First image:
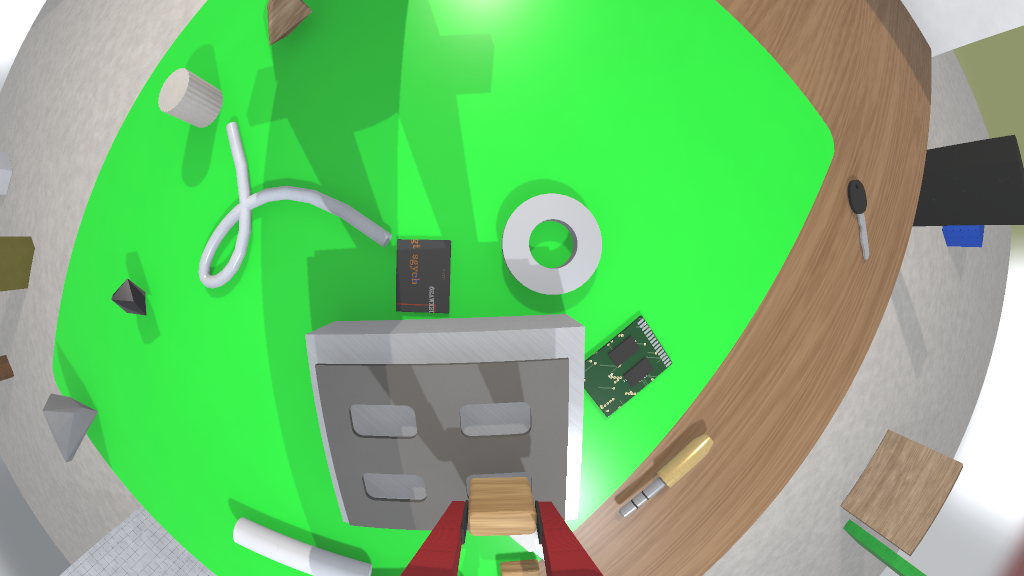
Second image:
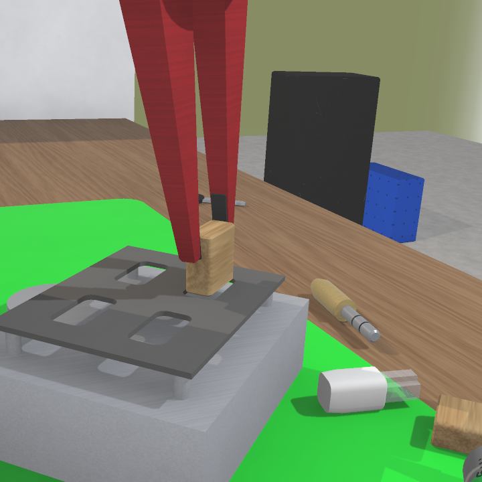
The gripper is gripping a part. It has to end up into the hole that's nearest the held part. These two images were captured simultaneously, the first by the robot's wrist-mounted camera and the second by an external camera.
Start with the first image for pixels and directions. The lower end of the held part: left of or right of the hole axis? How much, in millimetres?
0.0 mm

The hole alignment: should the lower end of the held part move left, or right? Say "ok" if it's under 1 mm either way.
ok

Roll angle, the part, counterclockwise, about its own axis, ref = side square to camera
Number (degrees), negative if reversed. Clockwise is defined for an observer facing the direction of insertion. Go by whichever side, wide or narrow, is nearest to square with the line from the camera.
-4

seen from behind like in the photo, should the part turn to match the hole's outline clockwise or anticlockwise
anticlockwise
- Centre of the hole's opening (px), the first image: (499, 487)
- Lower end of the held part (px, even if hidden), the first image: (499, 488)
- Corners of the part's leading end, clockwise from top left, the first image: (471, 478), (527, 477), (526, 496), (472, 498)
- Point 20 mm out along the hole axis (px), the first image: (502, 520)
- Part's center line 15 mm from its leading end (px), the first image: (501, 511)
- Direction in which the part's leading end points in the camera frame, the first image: [-0.08, -0.05, 1.00]
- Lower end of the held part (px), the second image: (209, 285)
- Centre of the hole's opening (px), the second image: (209, 286)
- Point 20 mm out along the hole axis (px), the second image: (212, 236)
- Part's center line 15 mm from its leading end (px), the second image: (210, 248)
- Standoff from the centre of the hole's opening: 0.3 mm
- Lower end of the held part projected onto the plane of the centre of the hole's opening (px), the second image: (209, 286)
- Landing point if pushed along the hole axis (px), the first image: (499, 487)
